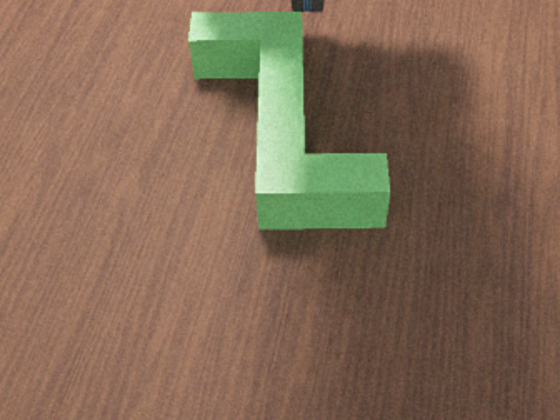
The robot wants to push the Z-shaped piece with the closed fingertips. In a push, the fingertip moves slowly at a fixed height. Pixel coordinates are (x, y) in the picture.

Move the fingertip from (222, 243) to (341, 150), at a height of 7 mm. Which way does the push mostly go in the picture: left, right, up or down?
right

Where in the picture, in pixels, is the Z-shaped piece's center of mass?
(281, 112)

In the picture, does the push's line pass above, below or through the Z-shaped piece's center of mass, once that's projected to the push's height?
Below it

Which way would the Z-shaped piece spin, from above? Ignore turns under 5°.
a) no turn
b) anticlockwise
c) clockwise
b
